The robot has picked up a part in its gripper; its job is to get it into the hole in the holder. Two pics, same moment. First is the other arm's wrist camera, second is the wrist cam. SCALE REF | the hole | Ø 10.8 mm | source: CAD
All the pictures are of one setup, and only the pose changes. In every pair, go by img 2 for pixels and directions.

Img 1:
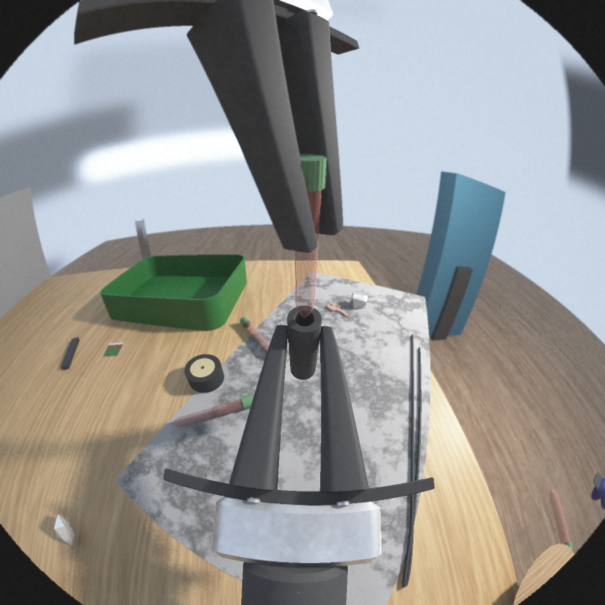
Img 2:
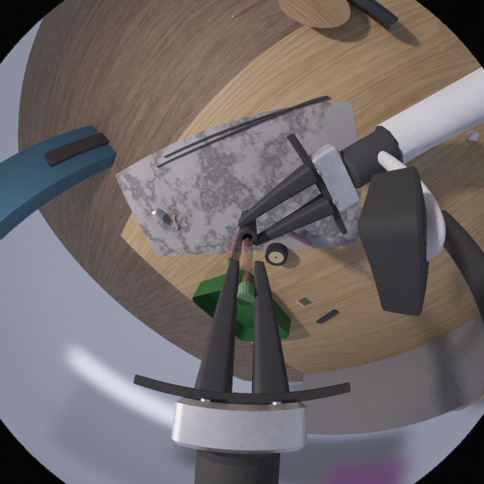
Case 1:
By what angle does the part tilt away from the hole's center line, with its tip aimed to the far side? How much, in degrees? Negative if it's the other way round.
0
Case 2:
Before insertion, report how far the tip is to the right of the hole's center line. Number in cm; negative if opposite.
0.00
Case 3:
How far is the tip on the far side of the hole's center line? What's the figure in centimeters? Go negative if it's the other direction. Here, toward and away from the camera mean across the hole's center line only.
0.00
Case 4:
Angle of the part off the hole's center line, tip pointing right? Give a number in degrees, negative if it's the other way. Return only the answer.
0
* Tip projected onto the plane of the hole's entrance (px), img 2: (247, 238)

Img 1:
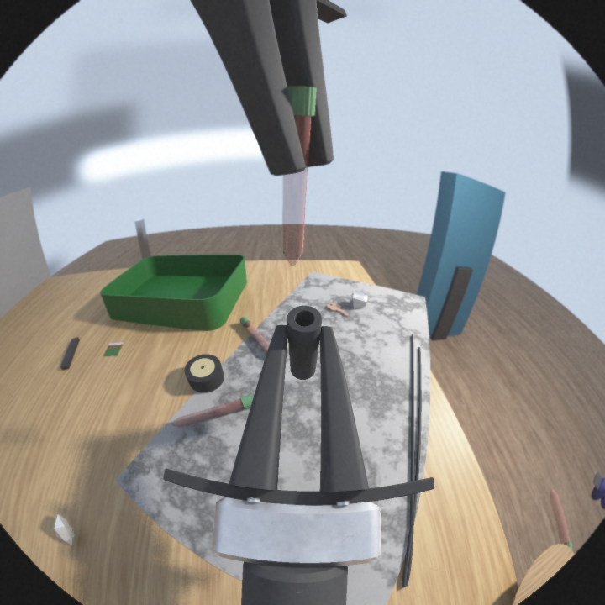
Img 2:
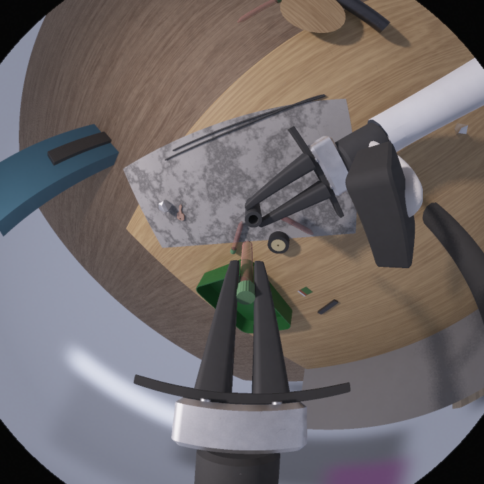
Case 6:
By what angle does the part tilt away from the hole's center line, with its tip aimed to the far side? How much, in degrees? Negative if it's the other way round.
3
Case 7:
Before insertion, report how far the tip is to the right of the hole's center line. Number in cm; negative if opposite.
-0.64
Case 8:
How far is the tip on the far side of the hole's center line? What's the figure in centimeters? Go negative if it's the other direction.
1.27
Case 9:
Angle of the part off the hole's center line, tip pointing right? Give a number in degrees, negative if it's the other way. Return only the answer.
0
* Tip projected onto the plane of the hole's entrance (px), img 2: (247, 230)

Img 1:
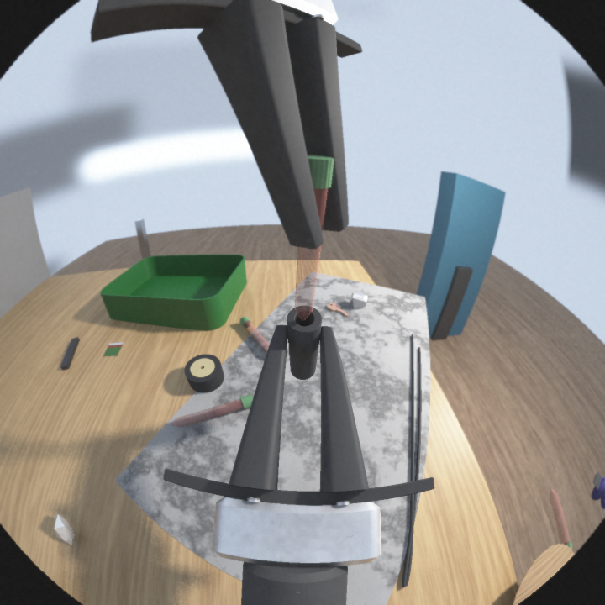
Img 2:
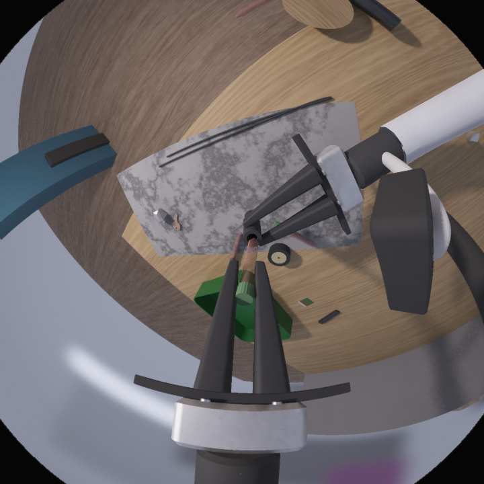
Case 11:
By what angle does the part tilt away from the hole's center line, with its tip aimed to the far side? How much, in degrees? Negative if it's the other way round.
0
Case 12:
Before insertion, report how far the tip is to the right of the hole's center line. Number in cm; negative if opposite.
0.17
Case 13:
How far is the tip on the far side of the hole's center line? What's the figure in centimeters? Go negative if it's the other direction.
-0.01
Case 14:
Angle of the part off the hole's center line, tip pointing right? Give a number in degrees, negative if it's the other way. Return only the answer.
6
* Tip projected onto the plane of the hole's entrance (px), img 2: (254, 238)
